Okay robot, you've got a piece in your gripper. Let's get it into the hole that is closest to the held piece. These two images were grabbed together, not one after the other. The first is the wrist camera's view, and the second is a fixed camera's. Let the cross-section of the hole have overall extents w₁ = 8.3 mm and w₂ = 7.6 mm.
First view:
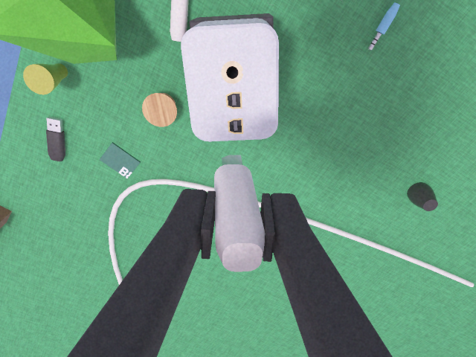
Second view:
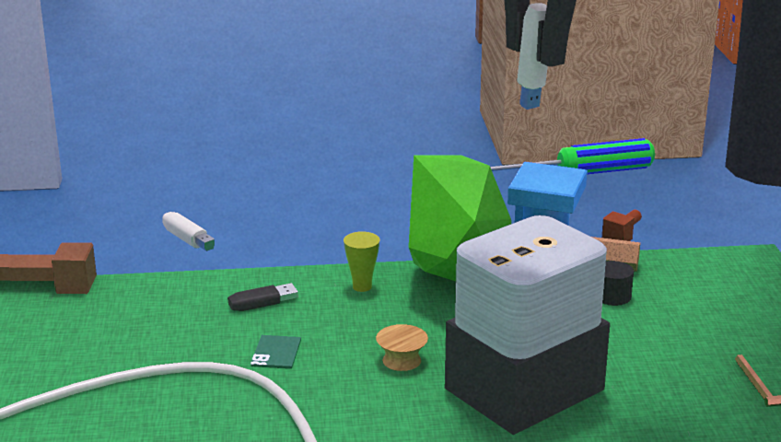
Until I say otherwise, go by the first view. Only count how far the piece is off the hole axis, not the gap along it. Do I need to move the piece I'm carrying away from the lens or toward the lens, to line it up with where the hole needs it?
I need to move it toward the lens.

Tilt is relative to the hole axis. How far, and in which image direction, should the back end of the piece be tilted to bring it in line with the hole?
5° to the left

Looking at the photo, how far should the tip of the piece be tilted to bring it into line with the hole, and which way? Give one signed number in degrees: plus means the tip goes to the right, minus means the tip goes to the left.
5°

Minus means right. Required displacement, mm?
1 mm
